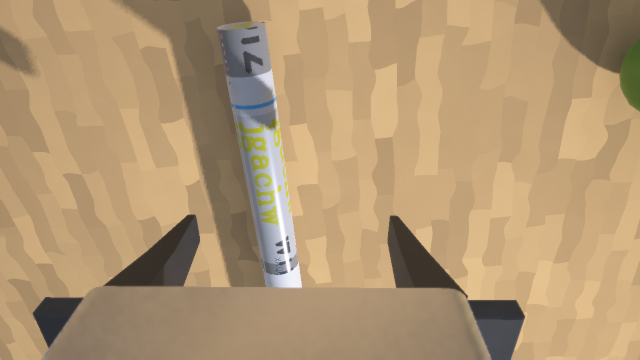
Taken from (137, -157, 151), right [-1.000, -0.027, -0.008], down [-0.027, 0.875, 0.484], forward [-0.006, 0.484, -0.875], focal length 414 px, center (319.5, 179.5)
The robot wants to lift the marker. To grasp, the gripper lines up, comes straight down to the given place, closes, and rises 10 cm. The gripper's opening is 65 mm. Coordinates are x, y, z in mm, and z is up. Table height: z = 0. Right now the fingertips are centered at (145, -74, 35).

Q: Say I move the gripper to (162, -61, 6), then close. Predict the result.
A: It's held firmly, and lifts cleanly.

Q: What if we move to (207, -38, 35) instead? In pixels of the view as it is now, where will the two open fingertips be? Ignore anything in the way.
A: (45, 299) and (215, 300)

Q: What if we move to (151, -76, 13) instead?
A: (197, 188) and (365, 189)
